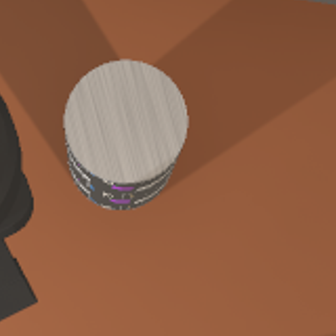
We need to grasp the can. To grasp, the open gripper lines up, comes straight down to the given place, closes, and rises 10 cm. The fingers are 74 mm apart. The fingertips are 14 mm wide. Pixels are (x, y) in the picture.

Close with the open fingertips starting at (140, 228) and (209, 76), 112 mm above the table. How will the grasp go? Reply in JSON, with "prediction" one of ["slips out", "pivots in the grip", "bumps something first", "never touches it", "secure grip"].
{"prediction": "slips out"}
